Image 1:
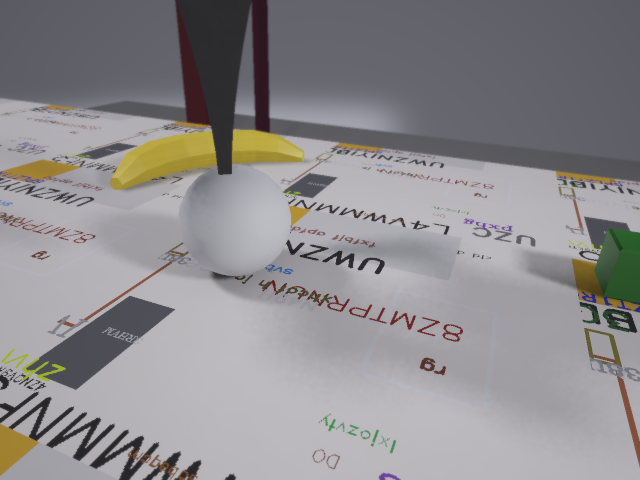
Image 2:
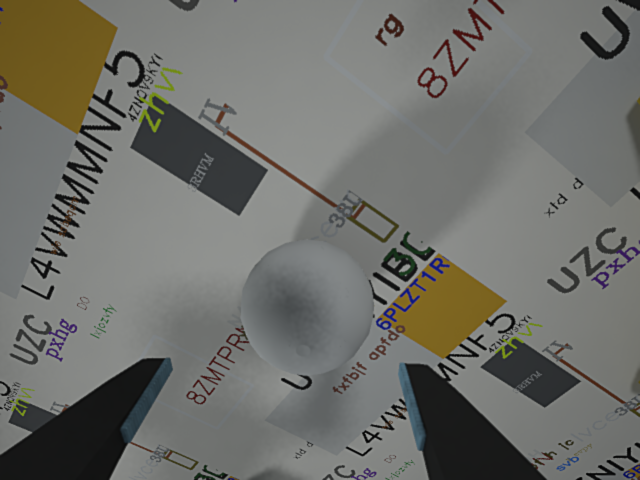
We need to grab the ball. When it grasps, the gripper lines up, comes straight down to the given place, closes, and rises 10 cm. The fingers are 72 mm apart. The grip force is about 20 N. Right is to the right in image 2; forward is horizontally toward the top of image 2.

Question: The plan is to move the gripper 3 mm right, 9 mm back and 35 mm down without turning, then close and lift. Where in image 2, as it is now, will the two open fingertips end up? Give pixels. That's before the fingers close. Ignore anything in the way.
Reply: [219, 320] and [388, 323]

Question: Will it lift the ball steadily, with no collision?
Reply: Yes
